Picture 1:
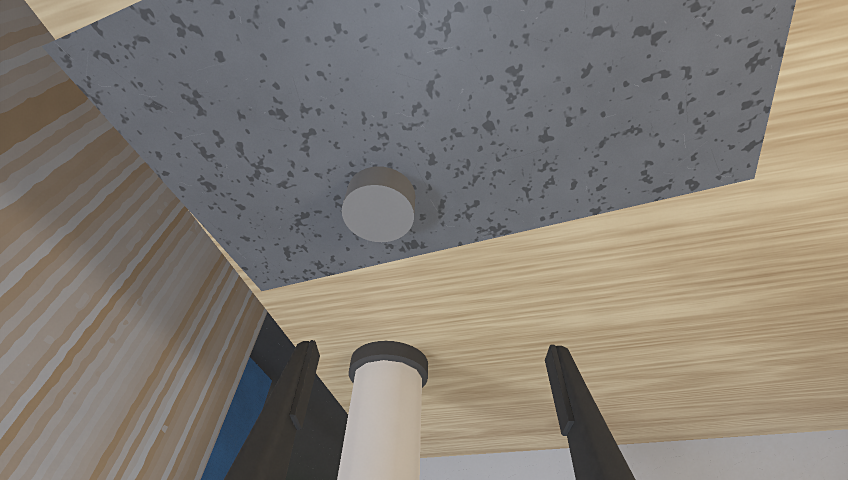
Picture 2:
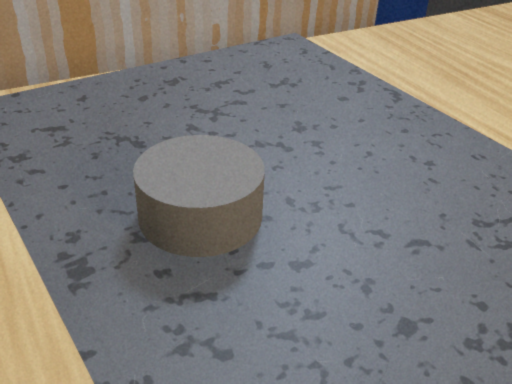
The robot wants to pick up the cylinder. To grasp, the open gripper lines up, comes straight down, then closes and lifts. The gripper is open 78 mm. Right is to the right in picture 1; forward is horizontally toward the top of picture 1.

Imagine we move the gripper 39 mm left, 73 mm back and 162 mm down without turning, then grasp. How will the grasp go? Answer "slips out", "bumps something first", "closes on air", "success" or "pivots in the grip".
success

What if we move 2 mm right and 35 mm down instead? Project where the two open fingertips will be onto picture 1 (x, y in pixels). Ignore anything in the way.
[341, 273] and [533, 276]

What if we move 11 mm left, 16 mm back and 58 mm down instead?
[327, 261] and [491, 263]

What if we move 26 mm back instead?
[330, 386] and [532, 390]

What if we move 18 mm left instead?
[265, 346] and [492, 350]
